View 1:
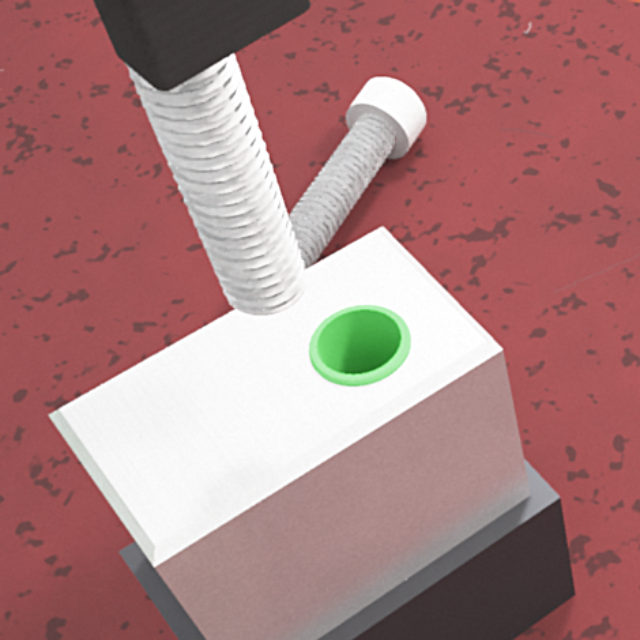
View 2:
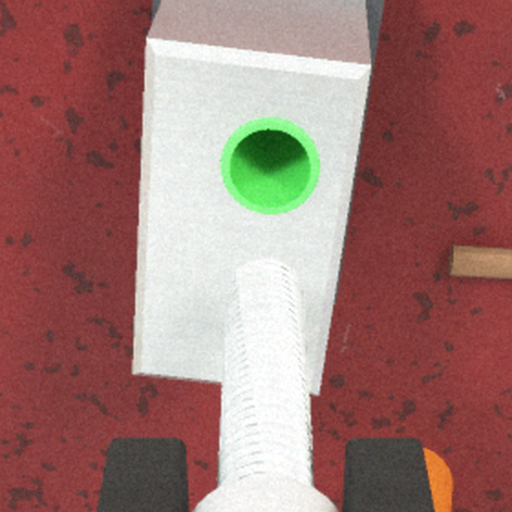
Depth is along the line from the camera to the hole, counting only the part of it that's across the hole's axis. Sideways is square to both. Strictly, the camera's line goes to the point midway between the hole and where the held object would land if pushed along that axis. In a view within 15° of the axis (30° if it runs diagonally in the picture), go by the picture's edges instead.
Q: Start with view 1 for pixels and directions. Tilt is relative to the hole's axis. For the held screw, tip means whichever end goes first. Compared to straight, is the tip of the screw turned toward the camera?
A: No
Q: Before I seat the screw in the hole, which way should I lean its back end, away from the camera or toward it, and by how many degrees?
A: Away from the camera, by 2 degrees.
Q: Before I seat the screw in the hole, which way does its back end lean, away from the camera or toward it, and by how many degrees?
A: Toward the camera, by 2 degrees.
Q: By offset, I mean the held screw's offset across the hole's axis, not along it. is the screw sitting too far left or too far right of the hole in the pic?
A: too far left
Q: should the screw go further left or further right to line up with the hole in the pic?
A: further right
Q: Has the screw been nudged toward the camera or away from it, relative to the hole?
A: Toward it
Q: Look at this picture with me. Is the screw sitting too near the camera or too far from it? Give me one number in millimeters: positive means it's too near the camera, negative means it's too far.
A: +4.3 mm
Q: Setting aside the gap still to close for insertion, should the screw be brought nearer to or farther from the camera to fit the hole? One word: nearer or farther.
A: farther
